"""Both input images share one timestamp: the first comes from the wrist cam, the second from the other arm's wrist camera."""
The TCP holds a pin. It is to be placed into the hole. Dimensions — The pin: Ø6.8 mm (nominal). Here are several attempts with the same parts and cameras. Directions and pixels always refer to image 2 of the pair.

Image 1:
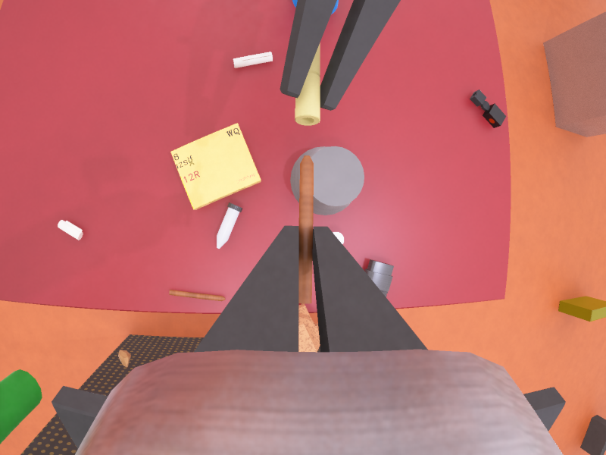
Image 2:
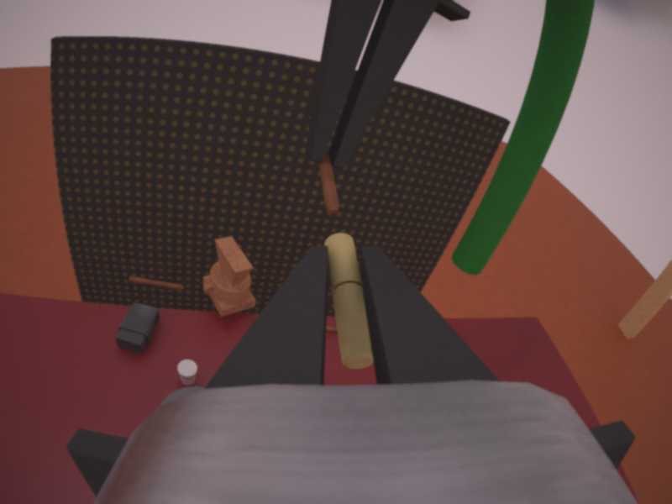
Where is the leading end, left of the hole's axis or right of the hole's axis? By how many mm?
0.0 mm

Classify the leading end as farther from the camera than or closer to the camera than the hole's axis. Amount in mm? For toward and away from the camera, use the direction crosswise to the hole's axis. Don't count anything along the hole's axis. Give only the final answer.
0.0 mm

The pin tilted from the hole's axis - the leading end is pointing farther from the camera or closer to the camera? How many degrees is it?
0°

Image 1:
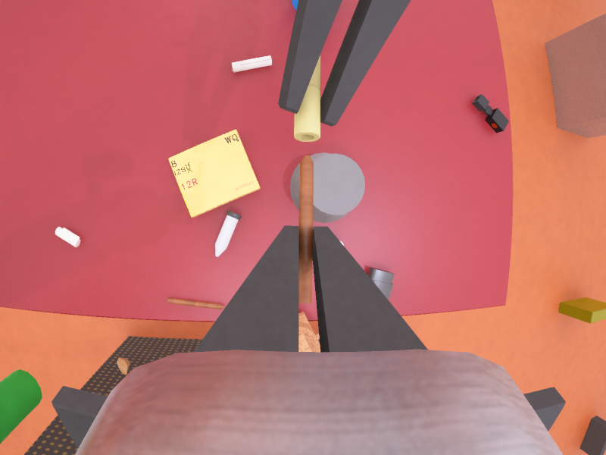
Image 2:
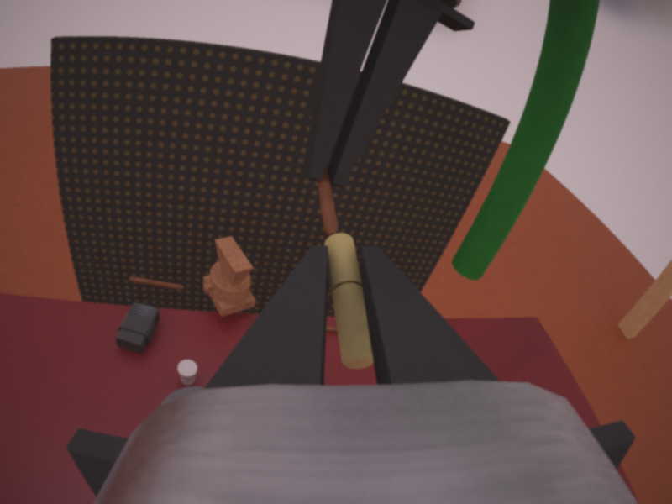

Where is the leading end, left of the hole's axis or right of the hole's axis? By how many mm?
left, 2.5 mm

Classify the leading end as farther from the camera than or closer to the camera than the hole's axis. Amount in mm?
farther, 3.7 mm

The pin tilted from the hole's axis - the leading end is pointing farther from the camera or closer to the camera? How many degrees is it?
0°

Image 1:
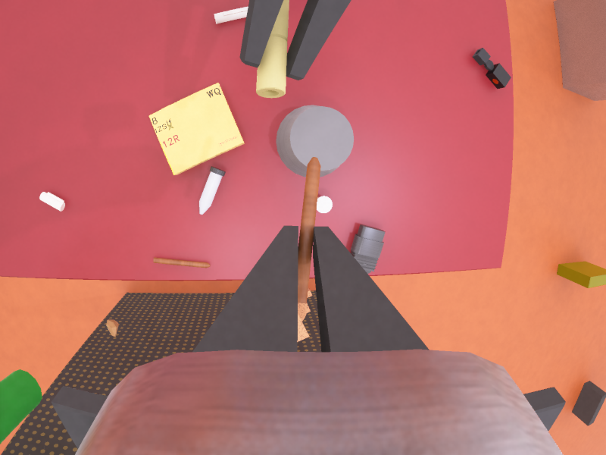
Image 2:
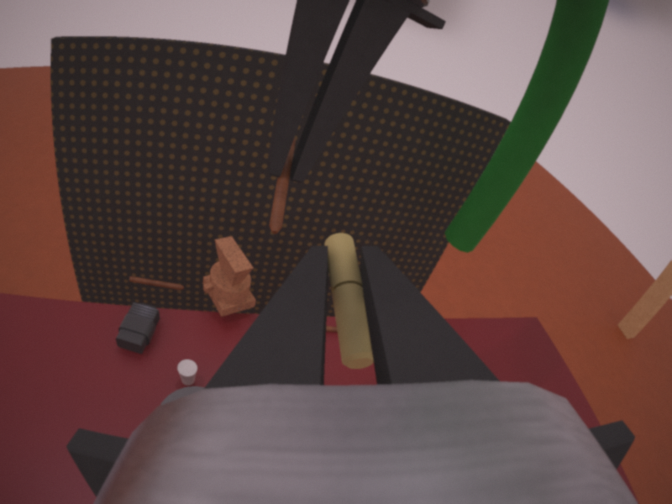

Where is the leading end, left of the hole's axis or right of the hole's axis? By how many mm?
left, 30.7 mm

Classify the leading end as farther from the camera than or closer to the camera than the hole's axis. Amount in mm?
farther, 15.1 mm

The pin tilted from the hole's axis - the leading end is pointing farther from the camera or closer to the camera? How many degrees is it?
farther, 8°

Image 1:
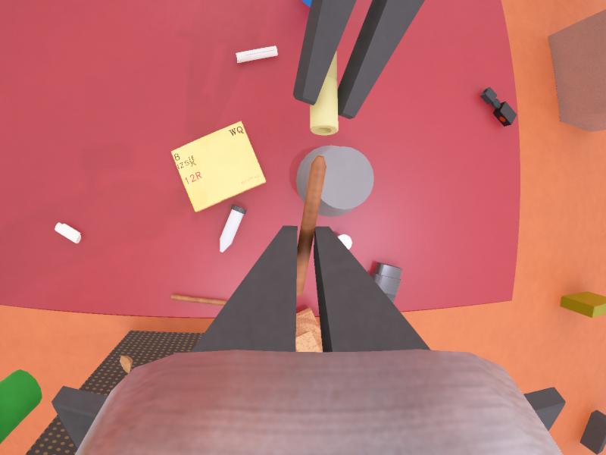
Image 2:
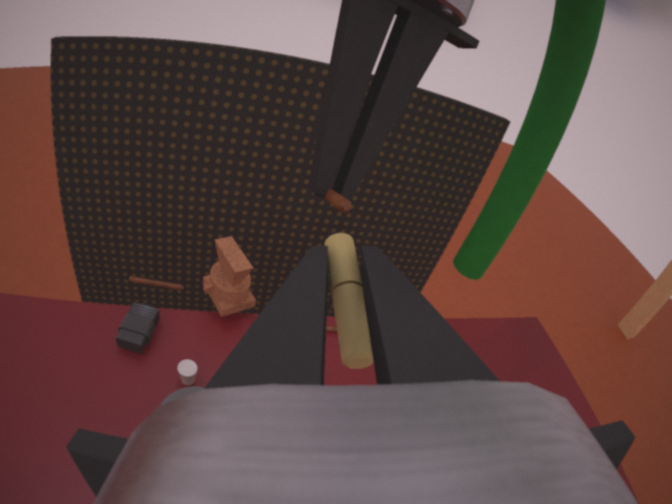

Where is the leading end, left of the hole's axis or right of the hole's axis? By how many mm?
right, 6.5 mm

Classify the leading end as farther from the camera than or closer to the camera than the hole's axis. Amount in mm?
closer, 5.8 mm

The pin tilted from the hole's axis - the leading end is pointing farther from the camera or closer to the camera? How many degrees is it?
closer, 31°

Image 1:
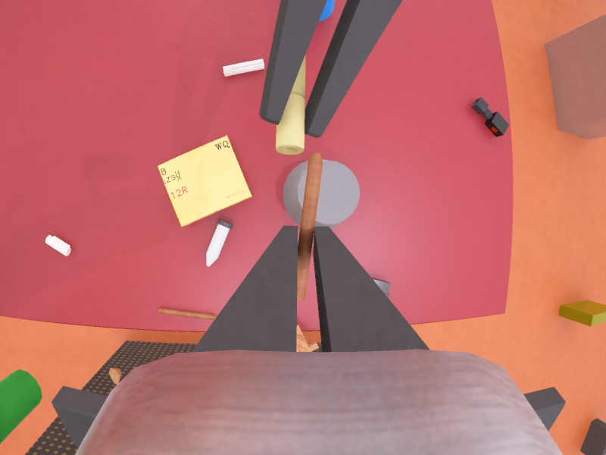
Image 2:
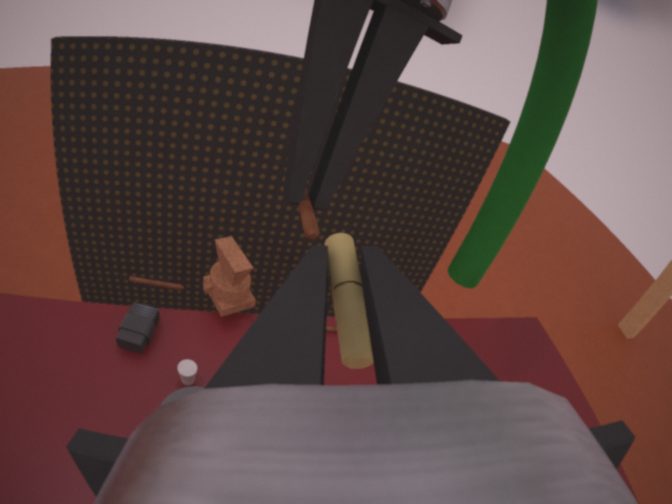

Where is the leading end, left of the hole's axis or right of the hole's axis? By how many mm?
left, 11.0 mm

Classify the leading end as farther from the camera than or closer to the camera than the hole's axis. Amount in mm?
closer, 5.7 mm

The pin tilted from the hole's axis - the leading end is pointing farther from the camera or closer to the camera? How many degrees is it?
closer, 20°

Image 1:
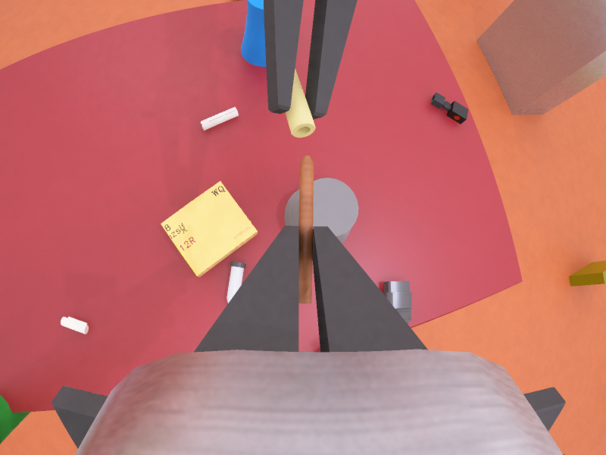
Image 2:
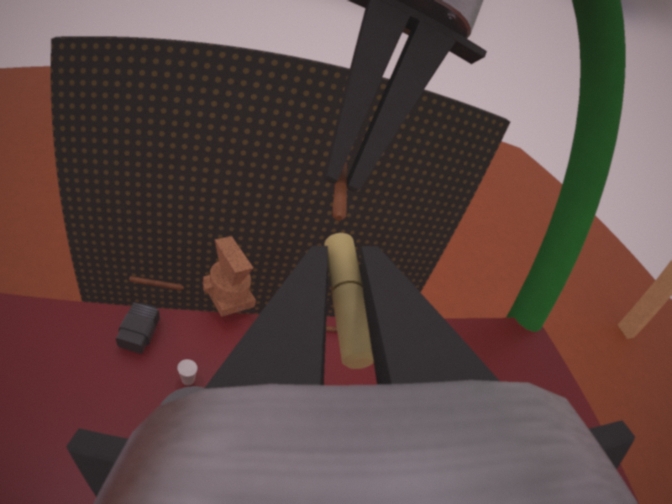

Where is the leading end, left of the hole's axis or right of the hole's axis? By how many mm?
right, 2.2 mm

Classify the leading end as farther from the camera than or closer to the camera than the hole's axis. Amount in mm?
farther, 0.8 mm

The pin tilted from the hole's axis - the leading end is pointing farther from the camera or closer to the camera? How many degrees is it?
closer, 17°
